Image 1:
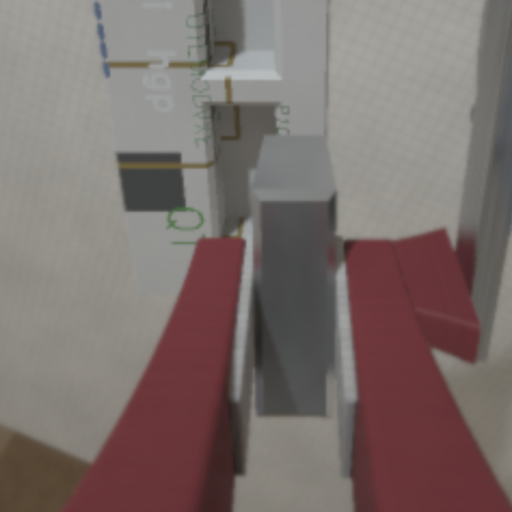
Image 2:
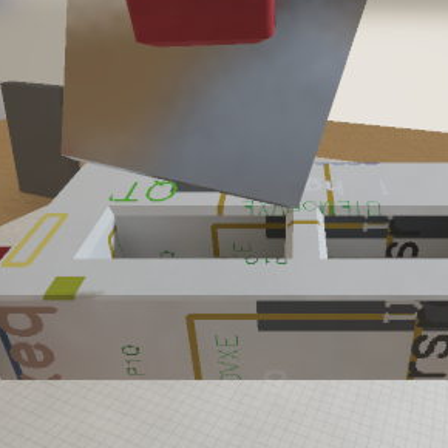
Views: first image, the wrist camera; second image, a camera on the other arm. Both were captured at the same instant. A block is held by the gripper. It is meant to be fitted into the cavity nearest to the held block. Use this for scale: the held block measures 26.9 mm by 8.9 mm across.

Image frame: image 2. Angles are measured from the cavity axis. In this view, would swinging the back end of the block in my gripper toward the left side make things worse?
No
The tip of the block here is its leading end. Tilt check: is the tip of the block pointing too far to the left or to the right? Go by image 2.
left
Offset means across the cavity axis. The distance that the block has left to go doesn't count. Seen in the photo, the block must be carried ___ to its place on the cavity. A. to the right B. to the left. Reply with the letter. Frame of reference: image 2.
B
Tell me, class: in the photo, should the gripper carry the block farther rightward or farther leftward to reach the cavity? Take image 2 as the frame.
It should carry it farther leftward.
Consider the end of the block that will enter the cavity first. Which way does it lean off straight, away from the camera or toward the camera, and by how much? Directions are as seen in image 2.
Away from the camera, 5°
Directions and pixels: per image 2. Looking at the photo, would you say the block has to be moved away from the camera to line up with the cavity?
Yes
